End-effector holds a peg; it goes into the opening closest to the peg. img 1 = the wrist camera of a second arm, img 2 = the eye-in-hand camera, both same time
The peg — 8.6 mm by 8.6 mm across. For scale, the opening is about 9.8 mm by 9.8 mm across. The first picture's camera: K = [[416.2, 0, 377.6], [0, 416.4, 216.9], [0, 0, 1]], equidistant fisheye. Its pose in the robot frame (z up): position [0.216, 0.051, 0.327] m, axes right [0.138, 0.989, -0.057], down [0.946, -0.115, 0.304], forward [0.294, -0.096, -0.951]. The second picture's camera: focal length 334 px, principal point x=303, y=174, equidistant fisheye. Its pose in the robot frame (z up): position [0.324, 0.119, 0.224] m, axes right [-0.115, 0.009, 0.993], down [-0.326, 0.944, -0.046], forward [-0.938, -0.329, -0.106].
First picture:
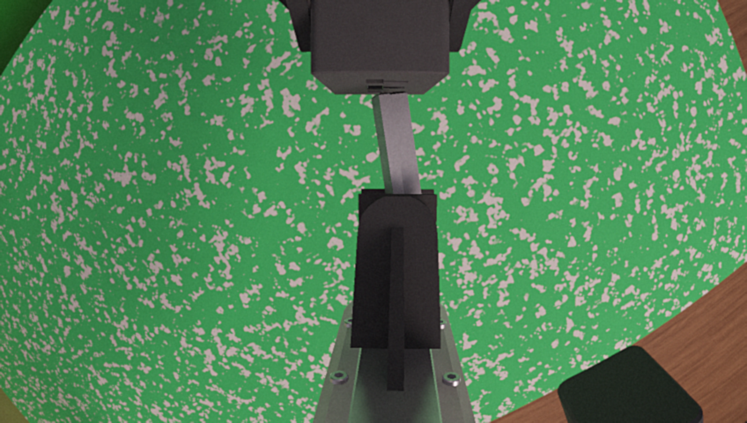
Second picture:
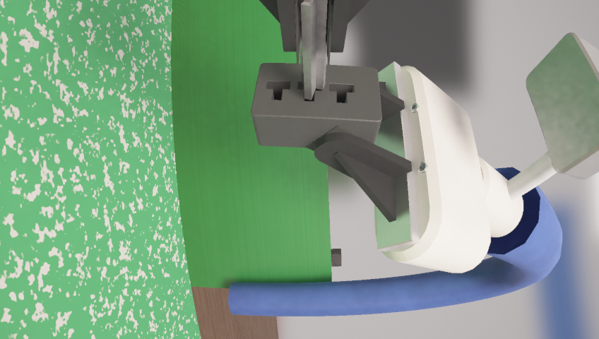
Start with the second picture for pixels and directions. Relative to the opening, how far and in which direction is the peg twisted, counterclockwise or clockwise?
It's twisted 14° clockwise.

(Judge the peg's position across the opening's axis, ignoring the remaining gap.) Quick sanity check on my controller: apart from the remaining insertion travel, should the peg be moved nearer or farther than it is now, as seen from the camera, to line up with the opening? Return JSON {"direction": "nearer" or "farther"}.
{"direction": "farther"}

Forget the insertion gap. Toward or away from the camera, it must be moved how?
Away from the camera

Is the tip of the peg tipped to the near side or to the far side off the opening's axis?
Far side

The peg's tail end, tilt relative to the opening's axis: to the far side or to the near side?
Near side
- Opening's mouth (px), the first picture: x=385, y=87
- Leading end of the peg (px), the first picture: x=389, y=92
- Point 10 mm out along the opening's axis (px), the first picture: x=385, y=124
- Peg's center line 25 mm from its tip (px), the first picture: x=403, y=184
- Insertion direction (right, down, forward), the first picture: [0.00, -0.98, -0.20]
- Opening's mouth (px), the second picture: x=309, y=91
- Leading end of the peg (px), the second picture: x=311, y=91
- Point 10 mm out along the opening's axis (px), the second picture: x=309, y=73
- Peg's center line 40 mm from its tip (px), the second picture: x=310, y=17
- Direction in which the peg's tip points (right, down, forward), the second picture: [0.02, 0.31, 0.95]
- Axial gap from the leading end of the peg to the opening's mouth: 1.5 mm
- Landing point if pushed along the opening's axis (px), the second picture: x=311, y=93
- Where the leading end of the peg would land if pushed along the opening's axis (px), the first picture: x=389, y=87
